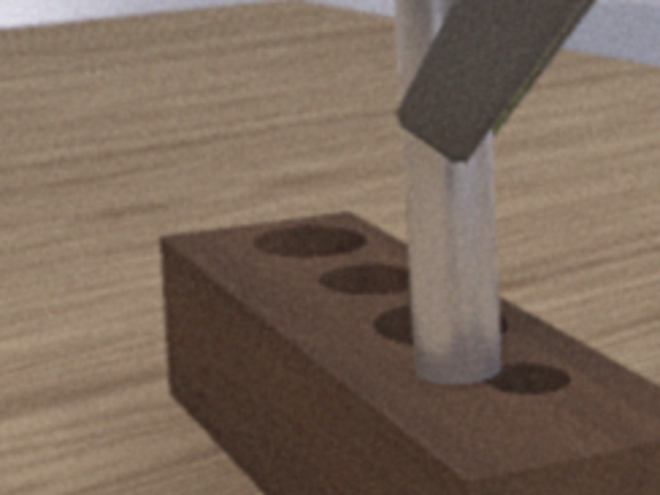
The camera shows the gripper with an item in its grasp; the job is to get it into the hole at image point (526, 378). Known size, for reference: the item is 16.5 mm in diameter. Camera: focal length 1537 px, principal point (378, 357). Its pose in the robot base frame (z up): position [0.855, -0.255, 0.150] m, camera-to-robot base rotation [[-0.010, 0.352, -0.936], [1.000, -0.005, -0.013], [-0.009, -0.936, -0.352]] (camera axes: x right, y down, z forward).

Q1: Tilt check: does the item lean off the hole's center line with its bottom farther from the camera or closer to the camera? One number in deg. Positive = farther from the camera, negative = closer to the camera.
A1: -1.1

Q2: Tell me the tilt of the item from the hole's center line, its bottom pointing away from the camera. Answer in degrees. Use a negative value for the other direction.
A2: -1.1

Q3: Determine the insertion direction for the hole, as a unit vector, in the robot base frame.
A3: [0.00, 0.00, -1.00]

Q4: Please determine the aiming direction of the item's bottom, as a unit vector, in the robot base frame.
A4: [0.02, 0.05, -1.00]

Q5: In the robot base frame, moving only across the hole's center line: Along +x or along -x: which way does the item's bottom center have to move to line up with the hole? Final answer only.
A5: +x

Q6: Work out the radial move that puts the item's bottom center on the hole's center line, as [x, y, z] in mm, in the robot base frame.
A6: [3.6, 12.8, 0.0]

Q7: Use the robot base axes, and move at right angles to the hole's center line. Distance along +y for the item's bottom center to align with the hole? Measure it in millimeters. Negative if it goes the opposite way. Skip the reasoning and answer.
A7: 12.8

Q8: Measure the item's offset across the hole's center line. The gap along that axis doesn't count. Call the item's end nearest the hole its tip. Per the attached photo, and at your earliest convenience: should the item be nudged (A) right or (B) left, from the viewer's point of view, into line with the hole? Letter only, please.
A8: A

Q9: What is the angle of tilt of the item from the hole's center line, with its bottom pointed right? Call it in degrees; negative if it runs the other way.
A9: 3.1

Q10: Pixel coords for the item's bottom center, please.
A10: (457, 368)

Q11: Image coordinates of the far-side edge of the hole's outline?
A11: (525, 362)

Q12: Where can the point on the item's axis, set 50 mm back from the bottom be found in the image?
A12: (445, 109)

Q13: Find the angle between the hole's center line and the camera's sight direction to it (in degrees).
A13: 68.7°

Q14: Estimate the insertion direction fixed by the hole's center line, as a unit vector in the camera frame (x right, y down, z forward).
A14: [0.01, 0.94, 0.35]

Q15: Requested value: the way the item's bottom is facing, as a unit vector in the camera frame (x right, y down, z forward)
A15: [0.06, 0.94, 0.33]

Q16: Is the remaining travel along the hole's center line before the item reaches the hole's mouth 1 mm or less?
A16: Yes

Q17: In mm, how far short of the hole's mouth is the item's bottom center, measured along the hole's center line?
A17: 0.6 mm

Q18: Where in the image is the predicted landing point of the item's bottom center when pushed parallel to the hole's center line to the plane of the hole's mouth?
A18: (457, 371)

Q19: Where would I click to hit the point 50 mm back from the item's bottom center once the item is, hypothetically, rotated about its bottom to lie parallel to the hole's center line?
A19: (460, 110)
